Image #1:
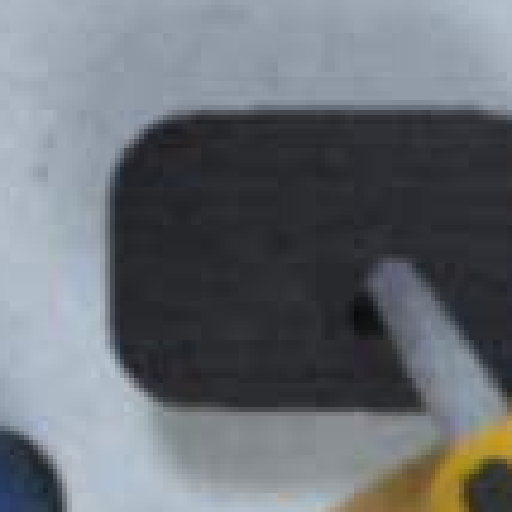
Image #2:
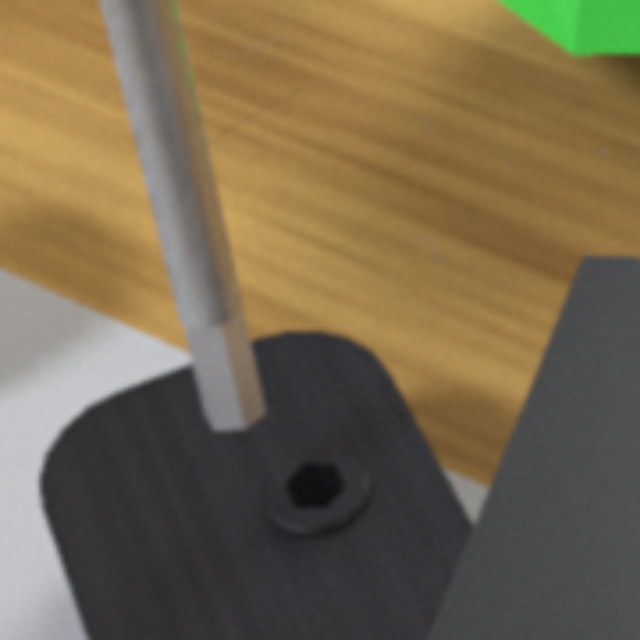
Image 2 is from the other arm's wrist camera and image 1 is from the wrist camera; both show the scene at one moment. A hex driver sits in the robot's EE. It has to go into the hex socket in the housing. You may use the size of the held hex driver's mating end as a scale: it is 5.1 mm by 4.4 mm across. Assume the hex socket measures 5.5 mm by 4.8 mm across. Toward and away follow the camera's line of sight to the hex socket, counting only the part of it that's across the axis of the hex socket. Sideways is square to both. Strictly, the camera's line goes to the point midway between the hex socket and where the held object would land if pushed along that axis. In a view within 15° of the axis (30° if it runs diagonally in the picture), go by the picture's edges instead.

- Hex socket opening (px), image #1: (371, 314)
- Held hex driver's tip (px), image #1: (393, 281)
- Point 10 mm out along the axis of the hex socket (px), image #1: (351, 324)
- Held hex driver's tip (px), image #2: (236, 417)
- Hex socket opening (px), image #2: (315, 485)
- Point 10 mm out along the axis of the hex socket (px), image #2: (293, 411)
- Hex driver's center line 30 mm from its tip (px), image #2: (154, 70)
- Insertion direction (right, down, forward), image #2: [0.05, 0.61, 0.79]
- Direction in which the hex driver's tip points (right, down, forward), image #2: [0.08, 0.82, 0.57]
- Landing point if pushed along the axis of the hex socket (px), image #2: (256, 473)
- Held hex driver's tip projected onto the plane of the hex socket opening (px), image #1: (407, 276)

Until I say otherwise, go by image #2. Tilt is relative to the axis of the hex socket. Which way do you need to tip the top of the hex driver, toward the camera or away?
toward

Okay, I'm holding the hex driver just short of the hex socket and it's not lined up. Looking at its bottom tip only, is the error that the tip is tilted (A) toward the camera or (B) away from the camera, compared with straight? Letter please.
A

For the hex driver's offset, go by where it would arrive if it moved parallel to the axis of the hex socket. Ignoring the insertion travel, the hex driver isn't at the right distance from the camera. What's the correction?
Bring it closer to the camera.

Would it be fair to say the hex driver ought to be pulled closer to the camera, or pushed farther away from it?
pulled

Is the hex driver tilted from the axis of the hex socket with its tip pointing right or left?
Left

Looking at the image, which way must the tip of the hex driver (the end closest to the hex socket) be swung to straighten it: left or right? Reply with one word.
right
